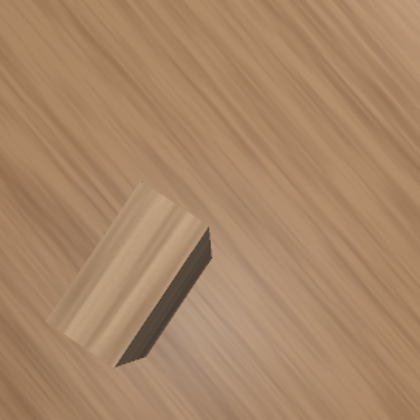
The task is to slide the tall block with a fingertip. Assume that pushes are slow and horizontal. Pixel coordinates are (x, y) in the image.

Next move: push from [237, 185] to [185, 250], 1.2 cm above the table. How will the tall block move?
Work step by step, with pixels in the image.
In the image, it goes mostly down.
The center of mass is at [143, 284]. Projected to the push's height, it's at [152, 289].
The push's line passes through the center of mass.
Pushing down, through the center of mass, slides it with almost no turn.
Answer: It slides along with almost no turn.
